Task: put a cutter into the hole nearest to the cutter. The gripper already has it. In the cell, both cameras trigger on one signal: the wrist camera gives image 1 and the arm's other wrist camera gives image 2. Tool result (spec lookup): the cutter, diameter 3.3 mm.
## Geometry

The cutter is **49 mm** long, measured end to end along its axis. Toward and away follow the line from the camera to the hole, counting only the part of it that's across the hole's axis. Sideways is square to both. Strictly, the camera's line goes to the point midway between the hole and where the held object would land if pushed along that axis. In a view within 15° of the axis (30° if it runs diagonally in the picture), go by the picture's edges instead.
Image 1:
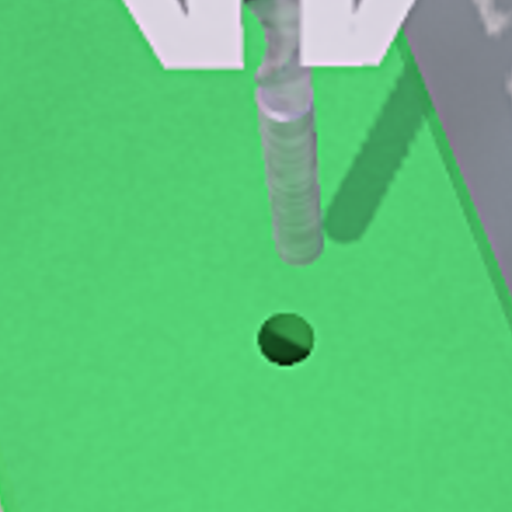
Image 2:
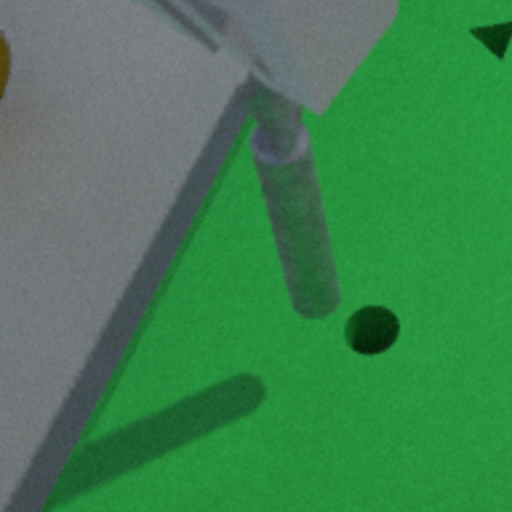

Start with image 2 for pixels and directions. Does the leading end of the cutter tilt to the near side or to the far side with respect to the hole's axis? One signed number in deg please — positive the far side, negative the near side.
1.5
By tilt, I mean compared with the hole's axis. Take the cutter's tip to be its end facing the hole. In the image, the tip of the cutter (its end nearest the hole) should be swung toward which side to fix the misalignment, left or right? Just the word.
right
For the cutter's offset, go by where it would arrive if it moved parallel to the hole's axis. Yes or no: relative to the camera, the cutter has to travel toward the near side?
No
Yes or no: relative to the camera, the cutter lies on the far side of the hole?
No
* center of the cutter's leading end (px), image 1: (299, 246)
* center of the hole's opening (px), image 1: (286, 339)
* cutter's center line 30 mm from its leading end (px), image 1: (277, 21)
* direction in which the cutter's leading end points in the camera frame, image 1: [-0.01, 0.30, 0.95]
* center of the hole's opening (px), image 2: (371, 329)
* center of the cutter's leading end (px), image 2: (316, 299)
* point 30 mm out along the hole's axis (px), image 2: (316, 118)
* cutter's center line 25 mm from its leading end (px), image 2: (272, 110)
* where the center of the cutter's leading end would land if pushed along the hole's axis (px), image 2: (334, 354)
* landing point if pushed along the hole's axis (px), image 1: (299, 299)
